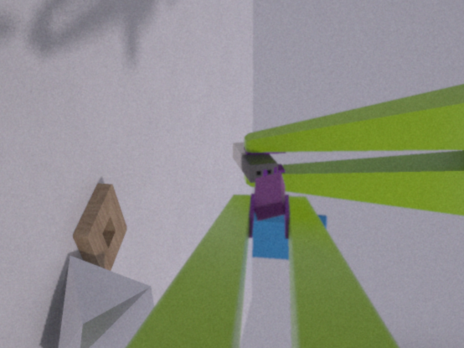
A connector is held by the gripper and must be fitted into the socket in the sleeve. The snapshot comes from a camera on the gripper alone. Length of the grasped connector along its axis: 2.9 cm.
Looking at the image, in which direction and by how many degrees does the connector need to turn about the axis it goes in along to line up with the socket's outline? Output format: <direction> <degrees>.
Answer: clockwise 17

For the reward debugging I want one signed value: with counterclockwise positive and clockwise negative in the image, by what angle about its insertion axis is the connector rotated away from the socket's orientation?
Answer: 17°

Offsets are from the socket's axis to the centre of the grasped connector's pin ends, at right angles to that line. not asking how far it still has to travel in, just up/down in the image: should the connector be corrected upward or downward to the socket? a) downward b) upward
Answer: a

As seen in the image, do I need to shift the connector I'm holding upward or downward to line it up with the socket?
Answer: downward

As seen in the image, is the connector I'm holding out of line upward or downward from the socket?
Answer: upward

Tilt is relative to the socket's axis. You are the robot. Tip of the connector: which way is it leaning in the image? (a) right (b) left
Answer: a

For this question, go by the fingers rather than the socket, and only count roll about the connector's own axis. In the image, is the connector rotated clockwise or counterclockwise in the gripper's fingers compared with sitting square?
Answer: counterclockwise

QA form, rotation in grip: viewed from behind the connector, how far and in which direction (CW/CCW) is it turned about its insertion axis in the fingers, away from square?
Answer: 17° CCW
